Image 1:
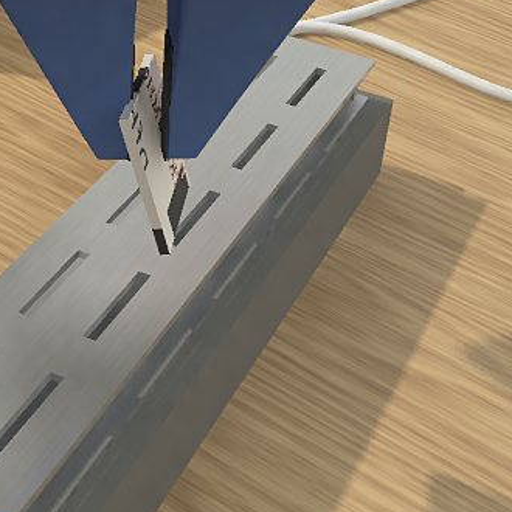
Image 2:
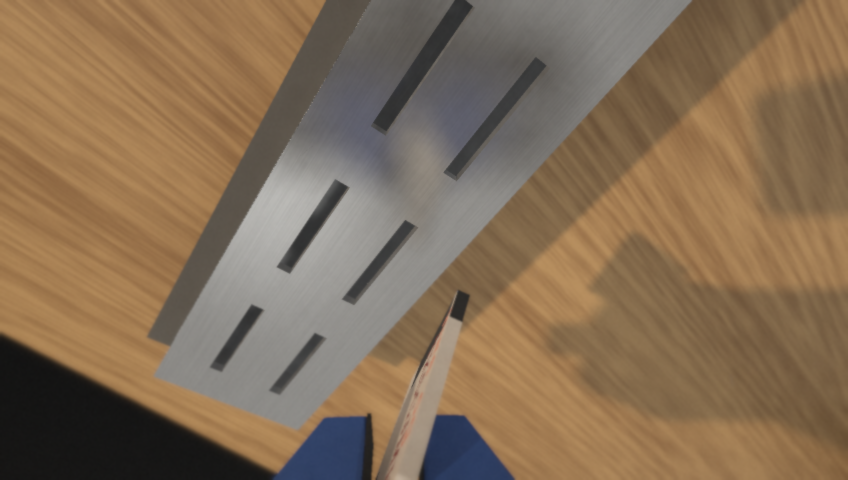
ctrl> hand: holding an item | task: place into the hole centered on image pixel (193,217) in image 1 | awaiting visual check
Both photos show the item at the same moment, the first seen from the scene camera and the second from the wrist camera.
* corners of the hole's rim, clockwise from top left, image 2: [535, 56], [550, 68], [456, 181], [443, 172]
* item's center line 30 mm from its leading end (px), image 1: [139, 94]
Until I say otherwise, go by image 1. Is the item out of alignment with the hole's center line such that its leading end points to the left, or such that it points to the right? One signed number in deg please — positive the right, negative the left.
16
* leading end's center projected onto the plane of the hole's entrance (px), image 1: [171, 299]
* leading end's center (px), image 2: [438, 340]
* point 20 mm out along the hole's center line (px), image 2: [512, 176]
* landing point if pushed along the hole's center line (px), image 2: [434, 262]
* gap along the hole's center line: 22.0 mm
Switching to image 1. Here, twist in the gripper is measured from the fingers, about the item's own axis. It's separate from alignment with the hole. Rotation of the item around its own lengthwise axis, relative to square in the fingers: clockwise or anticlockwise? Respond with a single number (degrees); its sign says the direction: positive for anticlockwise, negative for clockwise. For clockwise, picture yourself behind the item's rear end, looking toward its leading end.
-19
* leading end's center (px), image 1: [175, 218]
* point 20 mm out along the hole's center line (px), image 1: [198, 147]
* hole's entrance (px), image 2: [493, 123]
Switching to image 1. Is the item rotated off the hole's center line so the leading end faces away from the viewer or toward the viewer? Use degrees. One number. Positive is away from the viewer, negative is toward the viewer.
1
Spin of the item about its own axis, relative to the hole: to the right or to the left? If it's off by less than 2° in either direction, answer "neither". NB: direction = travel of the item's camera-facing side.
right
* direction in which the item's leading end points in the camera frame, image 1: [0.17, 0.75, 0.64]
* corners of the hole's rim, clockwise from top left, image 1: [209, 190], [221, 193], [176, 246], [164, 242]
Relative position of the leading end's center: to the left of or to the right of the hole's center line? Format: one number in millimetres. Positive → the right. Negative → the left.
-4.0
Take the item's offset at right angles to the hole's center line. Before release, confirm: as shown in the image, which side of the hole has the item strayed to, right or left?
Left
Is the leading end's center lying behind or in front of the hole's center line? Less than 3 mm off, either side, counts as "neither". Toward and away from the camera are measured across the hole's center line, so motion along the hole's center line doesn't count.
in front
